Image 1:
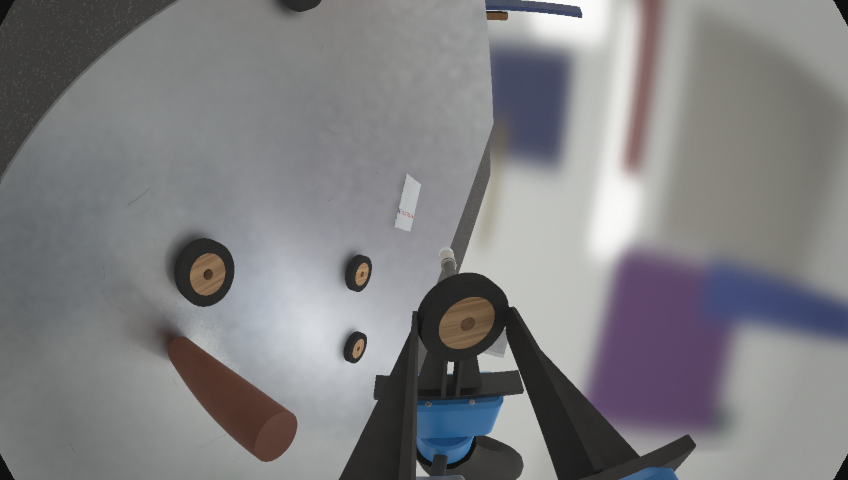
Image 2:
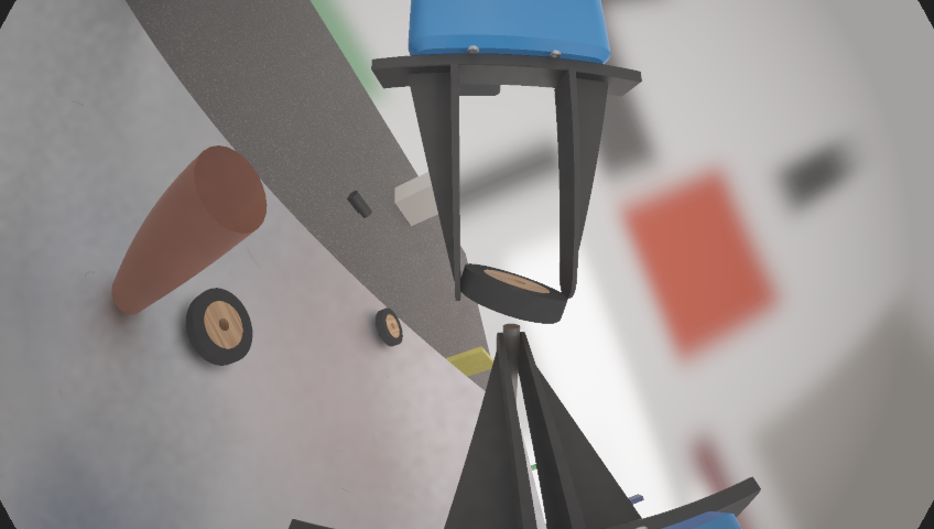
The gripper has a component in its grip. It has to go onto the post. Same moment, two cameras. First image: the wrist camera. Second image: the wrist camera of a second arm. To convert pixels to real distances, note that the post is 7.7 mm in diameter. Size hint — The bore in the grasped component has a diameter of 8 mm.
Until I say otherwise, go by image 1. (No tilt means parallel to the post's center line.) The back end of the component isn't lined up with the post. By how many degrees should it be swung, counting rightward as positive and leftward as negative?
-17°
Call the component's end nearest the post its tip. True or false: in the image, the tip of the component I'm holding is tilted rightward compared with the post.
False
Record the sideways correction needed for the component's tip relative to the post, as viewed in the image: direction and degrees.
Right, 17°
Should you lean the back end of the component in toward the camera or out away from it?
toward
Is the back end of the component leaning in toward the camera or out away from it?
away
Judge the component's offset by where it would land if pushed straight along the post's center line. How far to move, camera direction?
3.8 mm away from the camera.
